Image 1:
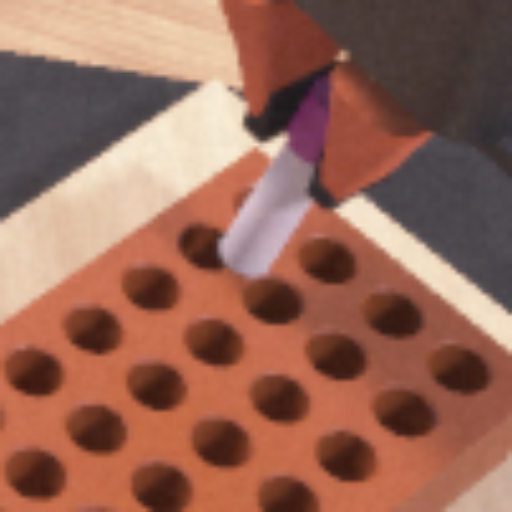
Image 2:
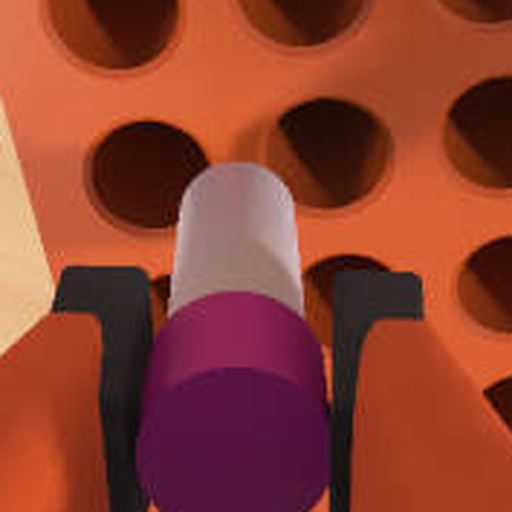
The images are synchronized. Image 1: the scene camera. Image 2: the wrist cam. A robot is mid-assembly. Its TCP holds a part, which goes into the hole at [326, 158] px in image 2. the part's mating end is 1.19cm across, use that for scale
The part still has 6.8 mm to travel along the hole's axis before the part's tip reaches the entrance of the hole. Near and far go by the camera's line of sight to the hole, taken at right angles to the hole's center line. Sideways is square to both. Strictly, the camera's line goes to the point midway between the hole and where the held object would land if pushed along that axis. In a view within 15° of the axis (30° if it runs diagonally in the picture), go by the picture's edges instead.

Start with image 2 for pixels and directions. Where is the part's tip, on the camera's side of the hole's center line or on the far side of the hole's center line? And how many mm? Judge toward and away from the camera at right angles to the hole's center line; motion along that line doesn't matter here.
4 mm to the far side
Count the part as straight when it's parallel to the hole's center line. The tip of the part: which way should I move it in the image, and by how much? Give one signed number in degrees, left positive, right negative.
-3°
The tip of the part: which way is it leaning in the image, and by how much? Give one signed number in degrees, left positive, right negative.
3°
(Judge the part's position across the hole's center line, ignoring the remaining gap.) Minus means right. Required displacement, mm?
-9 mm
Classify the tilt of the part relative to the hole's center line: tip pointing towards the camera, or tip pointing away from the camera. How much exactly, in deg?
10° away
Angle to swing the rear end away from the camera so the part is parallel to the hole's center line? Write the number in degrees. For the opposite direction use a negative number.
+10
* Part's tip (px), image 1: [243, 257]
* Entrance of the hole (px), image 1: [272, 299]
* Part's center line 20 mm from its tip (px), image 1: [280, 200]
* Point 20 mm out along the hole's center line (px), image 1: [295, 244]
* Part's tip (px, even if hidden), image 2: [237, 213]
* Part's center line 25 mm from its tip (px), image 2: [236, 306]
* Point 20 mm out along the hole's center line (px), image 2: [325, 255]
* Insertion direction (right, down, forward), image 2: [0.01, -0.58, 0.82]
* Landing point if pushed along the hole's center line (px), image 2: [240, 182]
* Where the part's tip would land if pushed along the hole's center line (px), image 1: [236, 276]
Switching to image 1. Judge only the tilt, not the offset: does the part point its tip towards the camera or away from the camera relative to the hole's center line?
Towards
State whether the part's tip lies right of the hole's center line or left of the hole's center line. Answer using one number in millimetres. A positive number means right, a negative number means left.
-9
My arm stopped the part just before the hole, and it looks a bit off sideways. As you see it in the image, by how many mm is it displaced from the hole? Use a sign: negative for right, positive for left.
+9 mm
